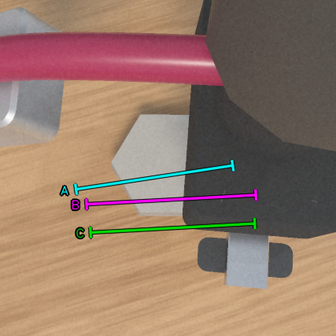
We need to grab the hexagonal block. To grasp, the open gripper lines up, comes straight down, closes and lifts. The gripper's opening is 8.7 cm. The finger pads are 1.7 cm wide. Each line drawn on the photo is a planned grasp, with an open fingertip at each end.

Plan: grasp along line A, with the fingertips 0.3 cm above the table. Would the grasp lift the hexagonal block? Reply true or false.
true
